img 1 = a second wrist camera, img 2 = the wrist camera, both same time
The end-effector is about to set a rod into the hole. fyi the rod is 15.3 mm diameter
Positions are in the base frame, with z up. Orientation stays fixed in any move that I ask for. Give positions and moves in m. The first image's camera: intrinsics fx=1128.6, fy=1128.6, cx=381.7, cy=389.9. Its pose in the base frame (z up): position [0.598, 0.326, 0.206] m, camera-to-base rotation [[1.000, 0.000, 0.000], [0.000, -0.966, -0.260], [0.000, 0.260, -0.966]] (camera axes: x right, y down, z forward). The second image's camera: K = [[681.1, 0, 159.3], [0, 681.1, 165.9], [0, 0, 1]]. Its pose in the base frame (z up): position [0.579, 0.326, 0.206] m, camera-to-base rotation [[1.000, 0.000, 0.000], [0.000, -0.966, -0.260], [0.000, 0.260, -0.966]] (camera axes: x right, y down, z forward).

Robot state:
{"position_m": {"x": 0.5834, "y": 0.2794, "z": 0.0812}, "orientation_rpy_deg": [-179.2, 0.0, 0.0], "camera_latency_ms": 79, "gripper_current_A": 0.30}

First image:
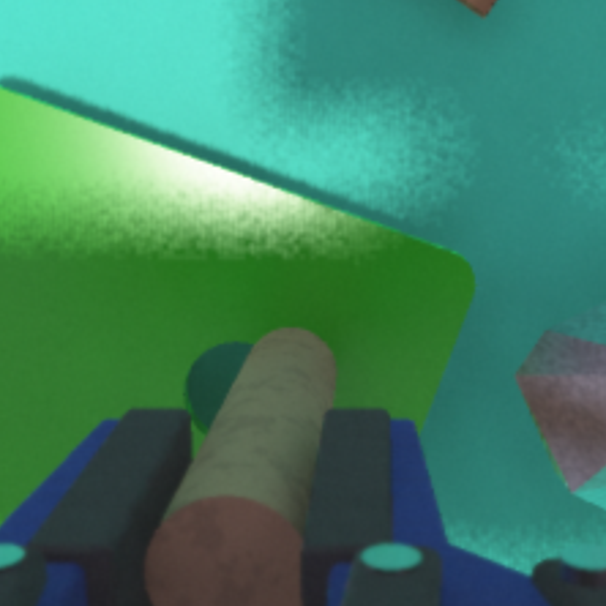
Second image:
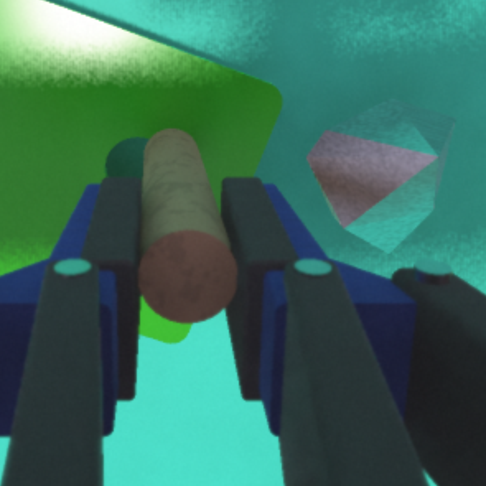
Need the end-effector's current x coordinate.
0.5834
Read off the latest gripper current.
0.30 A
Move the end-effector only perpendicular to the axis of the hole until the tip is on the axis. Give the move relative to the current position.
{"x": -0.0096, "y": -0.0051, "z": 0.0000}
